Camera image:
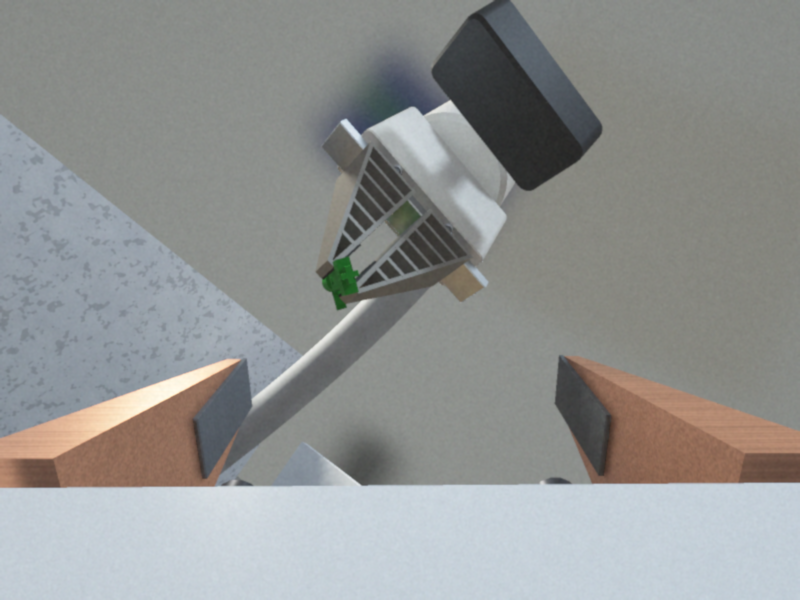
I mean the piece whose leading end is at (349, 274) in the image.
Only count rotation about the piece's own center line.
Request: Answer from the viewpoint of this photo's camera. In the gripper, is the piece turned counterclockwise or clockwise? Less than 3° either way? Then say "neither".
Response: clockwise
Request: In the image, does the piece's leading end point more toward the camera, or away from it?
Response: toward
